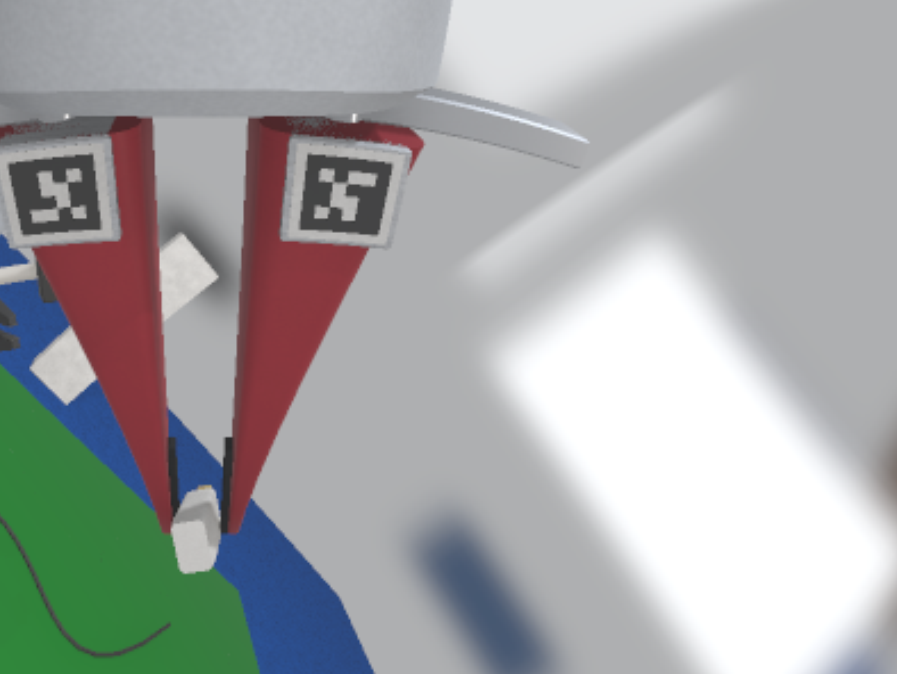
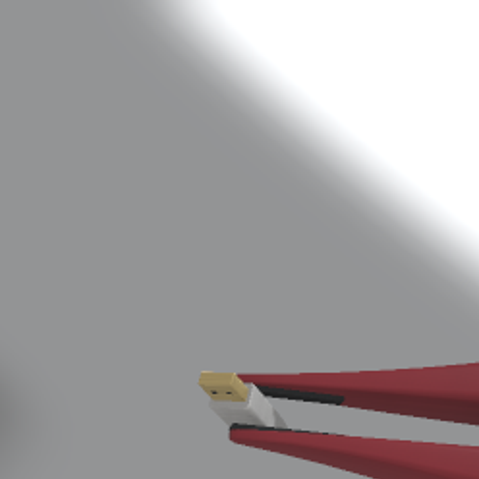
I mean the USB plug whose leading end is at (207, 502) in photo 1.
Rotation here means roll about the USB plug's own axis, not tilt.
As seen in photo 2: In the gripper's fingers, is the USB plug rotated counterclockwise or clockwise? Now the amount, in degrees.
11.0 deg clockwise
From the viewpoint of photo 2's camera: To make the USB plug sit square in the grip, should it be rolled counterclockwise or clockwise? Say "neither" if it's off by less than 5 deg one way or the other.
Counterclockwise
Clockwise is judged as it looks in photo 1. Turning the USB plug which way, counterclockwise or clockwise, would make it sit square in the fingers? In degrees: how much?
11.0 deg clockwise
